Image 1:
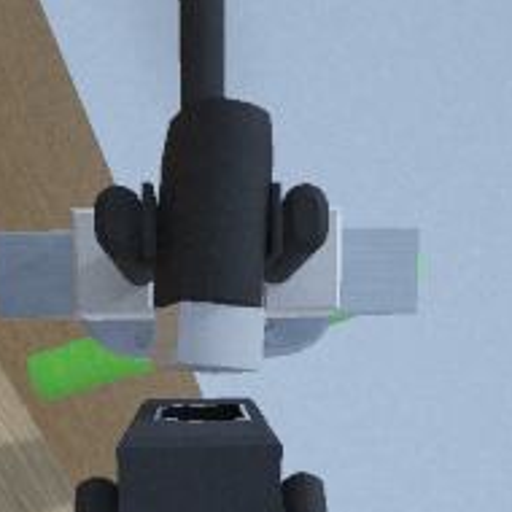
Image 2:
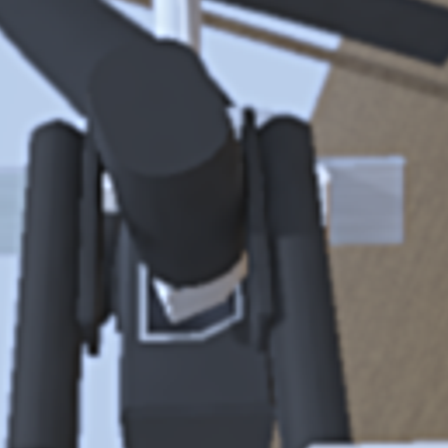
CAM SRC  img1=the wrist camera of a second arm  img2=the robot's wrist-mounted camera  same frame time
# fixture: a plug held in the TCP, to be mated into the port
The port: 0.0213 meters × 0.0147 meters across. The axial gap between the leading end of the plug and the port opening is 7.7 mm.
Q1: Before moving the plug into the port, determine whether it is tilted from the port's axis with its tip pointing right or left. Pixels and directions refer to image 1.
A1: Left

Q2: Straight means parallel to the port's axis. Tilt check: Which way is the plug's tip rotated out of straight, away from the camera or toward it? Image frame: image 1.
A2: The tip is rotated 7.5° toward the camera.

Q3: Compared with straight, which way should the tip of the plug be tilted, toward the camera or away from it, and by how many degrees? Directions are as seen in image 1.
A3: Away from the camera, 7.5°

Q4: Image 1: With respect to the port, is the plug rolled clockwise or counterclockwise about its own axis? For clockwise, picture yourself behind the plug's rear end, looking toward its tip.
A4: Counterclockwise
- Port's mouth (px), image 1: (201, 412)
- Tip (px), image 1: (200, 369)
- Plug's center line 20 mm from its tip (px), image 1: (209, 253)
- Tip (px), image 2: (189, 250)
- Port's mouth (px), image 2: (189, 276)
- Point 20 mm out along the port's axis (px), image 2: (189, 205)
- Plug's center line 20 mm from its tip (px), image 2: (176, 189)
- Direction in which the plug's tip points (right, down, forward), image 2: [0.09, 0.51, 0.85]
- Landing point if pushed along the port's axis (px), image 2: (189, 275)
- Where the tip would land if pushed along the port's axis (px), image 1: (201, 412)

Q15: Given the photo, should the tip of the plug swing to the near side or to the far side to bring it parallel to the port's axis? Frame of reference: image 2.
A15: Near side

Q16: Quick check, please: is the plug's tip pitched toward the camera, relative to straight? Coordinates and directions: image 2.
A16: No
